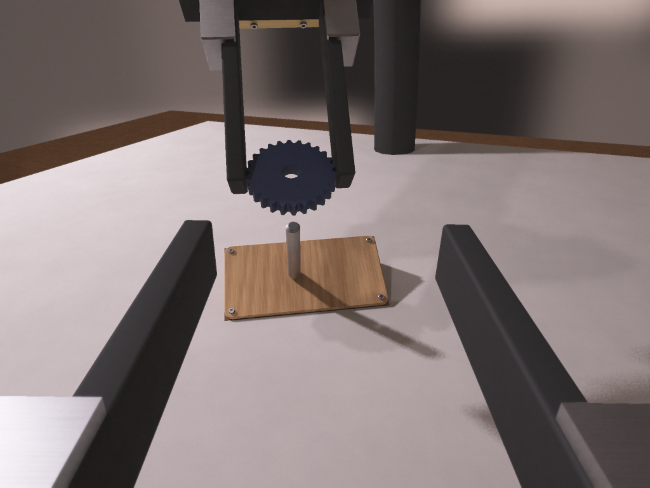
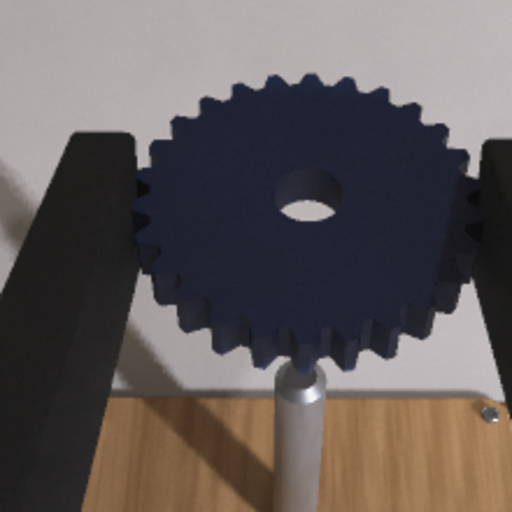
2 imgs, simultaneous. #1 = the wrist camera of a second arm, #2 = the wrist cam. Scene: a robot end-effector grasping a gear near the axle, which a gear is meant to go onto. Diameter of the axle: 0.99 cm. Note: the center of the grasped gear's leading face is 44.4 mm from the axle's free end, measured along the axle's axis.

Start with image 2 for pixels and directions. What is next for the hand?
It's lined up and straight, so guide it straight on.
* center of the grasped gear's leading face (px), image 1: [291, 180]
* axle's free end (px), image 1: [292, 225]
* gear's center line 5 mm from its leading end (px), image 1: [291, 174]
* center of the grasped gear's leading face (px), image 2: [307, 226]
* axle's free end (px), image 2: [300, 375]
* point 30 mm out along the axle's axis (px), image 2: [304, 281]
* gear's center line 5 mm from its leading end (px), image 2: [308, 205]
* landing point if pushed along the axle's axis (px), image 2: [300, 375]
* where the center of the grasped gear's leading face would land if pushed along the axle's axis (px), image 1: [292, 225]
